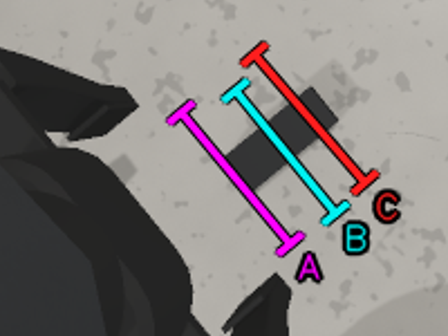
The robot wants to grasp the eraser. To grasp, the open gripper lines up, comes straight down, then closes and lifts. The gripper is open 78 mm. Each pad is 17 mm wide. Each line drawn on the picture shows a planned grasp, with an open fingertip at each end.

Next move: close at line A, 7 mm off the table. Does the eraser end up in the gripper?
Yes
